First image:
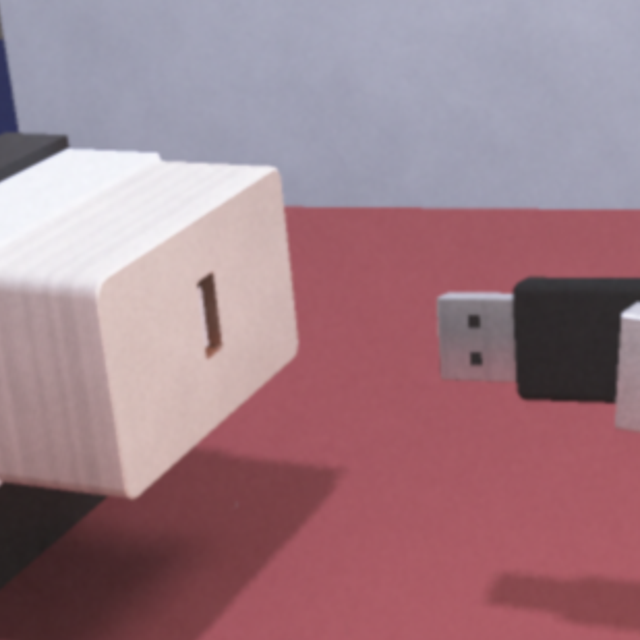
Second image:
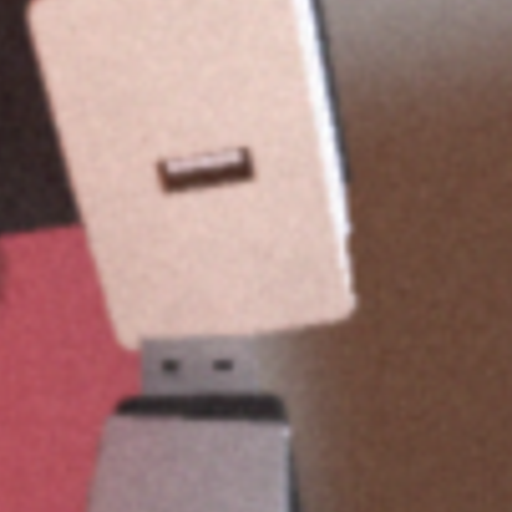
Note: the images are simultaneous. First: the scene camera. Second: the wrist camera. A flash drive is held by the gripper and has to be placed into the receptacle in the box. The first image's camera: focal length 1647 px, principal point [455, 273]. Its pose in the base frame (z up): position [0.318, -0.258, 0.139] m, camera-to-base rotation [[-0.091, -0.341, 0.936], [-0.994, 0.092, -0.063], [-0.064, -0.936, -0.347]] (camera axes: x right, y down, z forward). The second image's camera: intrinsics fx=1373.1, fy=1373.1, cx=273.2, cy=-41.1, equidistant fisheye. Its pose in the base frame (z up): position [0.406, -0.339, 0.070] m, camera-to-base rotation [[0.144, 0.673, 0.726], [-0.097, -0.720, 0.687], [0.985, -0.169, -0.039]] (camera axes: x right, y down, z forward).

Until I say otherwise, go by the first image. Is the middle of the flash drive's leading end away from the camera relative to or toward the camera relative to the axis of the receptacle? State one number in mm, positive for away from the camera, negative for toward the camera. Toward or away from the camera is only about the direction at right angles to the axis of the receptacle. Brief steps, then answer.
The first image: leading end at [444, 336], receptacle at [209, 315]
The second image: leading end at [195, 351], receptacle at [205, 171]
Let g be the gap along the axis, d the offset away from the first image's camera, and s the offset downward in the first image
s ≈ 0.0 mm
In the first image it looks 33.4 mm out along the axis: 0.87 g + 0.49 d = 33.4
In the second image it looks 19.5 mm out along the axis: 0.49 g + 0.86 d - 0.16 s = 19.5
Solving: g = 37.7 mm, d = 1.2 mm
Answer: 1.2
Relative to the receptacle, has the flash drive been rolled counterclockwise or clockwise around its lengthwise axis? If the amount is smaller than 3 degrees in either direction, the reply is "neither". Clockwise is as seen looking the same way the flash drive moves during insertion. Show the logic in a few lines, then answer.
Across its leading end, its midline runs from [441, 295] to [446, 377]
Matched to the receptacle, that would run from [438, 297] to [449, 374]
So it's rolled about 11° clockwise
Answer: Clockwise
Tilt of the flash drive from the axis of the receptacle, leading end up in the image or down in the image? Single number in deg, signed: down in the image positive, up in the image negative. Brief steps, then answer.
Leading end at [444, 336]
20 mm back along its center line: [576, 339]
If it were straight, that would be at [577, 347]
The difference has a component of 8.3 px up in the image
At about 7.19 px/mm, that's 8.3 / 7.19 = 1.2 mm
Its back end leans asin(1.2 / 20) = 3° that way, so its leading end points down in the image
Answer: 3
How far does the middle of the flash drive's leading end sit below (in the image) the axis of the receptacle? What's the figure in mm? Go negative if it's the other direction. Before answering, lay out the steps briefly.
Leading end at [444, 336], receptacle at [209, 315]
Gap along the axis ≈ 37.5 mm
Pushed straight in, it lands at [213, 316]
Its miss has a component of 0.3 px down in the image
Scale that way ≈ 6.61 px/mm
Offset = 0.3 / 6.61 = 0.0 mm
Answer: 0.0
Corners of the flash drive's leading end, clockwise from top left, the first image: [435, 297], [447, 292], [452, 373], [440, 380]
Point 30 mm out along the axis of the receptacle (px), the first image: [392, 331]
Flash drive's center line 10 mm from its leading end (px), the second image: [199, 408]
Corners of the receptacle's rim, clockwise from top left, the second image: [153, 161], [249, 146], [256, 180], [161, 195]
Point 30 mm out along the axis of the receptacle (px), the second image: [199, 302]
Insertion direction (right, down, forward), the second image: [-0.02, -0.35, 0.94]
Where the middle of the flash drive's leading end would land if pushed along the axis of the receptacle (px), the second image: [202, 179]
